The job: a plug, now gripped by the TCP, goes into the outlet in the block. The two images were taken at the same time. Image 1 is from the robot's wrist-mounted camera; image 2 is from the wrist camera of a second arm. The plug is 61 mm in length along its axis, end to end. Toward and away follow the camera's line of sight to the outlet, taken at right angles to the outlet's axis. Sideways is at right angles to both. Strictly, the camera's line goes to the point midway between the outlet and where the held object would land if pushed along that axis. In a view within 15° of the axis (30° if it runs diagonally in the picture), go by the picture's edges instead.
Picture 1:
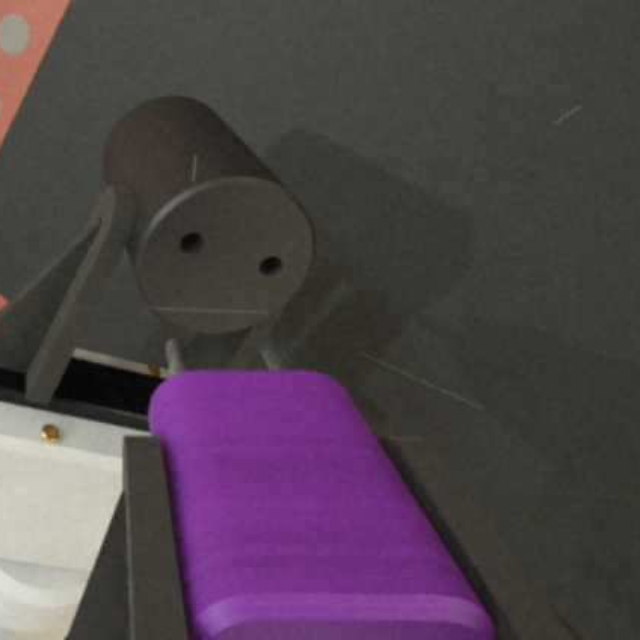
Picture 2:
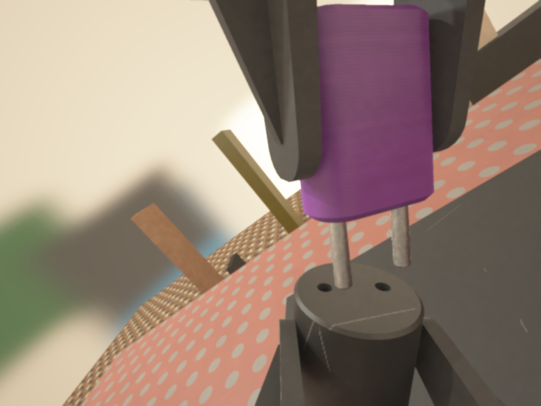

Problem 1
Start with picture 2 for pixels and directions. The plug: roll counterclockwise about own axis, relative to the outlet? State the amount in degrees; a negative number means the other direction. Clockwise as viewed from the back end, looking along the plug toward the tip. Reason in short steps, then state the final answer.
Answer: Across its tip, its midline runs from (337, 288) to (408, 262)
Matched to the outlet, that would run from (330, 281) to (418, 268)
So it's rolled about 20° counterclockwise
=> 20

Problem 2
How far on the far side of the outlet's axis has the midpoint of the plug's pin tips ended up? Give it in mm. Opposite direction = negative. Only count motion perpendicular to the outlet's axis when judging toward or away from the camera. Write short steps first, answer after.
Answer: Picture 2: tip at (374, 275), outlet at (353, 287)
Picture 1: tip at (223, 346), outlet at (232, 255)
Let g be the gap along the axis, d the offset away from picture 2's camera, and s the offset to the right in picture 2
s ≈ 5.3 mm
In picture 2 it looks 3.9 mm out along the axis: 0.85 g + 0.53 d - 0.02 s = 3.9
In picture 1 it looks -10.9 mm across the axis (right is positive): 0.96 d + 0.29 s = -10.9
Solving: g = 12.8 mm, d = -13.0 mm
=> -13.0

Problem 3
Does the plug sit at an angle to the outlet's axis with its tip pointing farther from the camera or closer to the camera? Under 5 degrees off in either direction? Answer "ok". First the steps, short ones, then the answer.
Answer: If it were straight, the plug would be seen about 61° from end-on
It's seen about 62° from end-on
Its back end leans 62 - 61 = 1° farther from the camera, so its tip points closer to the camera
=> ok

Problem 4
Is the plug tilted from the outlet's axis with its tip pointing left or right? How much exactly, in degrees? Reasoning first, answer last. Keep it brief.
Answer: Tip at (374, 275)
50 mm back along its center line: (357, 74)
If it were straight, that would be at (396, 67)
The difference has a component of 38.8 px left
At about 4.86 px/mm, that's 38.8 / 4.86 = 8.0 mm
Its back end leans asin(8.0 / 50) = 9° that way, so its tip points right
=> 9 degrees right

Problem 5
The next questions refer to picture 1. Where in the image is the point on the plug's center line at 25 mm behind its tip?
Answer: (255, 432)

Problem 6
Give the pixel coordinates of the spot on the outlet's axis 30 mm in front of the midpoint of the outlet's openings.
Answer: (288, 348)

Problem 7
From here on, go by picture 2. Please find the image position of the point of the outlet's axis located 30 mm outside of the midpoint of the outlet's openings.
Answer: (361, 198)

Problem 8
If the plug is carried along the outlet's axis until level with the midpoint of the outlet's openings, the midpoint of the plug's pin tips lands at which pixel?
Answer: (370, 316)

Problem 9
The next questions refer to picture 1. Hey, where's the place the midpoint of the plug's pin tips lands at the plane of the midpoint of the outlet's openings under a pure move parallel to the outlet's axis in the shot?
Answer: (205, 308)

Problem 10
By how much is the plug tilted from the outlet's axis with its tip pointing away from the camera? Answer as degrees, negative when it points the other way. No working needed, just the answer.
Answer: 9
